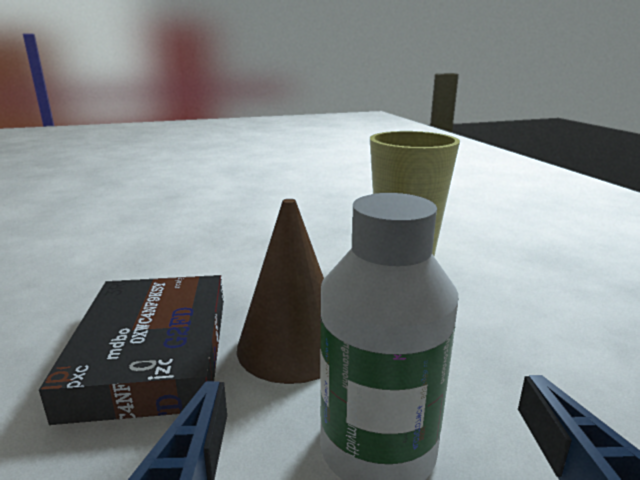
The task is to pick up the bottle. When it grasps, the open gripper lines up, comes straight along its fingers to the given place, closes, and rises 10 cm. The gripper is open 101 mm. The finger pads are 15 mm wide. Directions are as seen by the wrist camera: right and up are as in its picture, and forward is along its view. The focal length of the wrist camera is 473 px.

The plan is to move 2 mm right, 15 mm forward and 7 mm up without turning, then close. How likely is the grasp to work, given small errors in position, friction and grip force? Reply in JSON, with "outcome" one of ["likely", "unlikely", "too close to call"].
{"outcome": "likely"}
